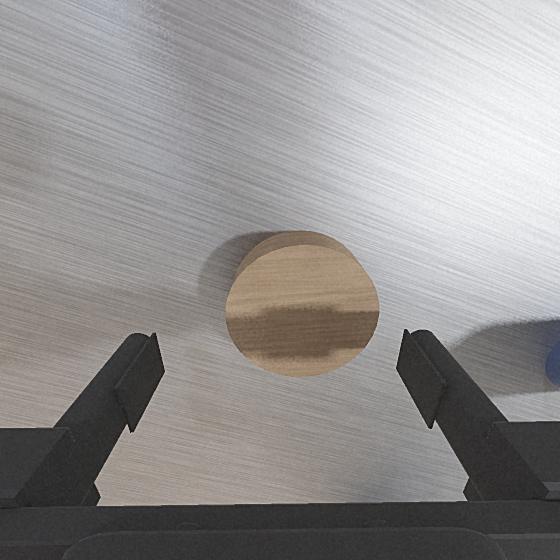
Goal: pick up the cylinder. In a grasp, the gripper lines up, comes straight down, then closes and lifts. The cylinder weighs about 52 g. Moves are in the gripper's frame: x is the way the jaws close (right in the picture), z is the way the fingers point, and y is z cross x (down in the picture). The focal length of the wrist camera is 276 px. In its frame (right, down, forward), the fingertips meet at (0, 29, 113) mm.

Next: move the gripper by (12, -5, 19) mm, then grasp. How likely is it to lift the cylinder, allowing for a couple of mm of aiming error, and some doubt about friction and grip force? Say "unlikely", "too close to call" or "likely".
likely

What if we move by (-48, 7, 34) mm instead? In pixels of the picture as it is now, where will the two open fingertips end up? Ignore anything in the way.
(97, 322) and (281, 320)

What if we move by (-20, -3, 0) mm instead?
(110, 346) and (352, 343)

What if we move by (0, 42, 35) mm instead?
(197, 371) and (363, 369)

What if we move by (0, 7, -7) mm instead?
(157, 378) and (403, 375)

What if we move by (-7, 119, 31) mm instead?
(201, 461) and (342, 459)

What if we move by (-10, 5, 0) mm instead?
(140, 363) and (374, 360)
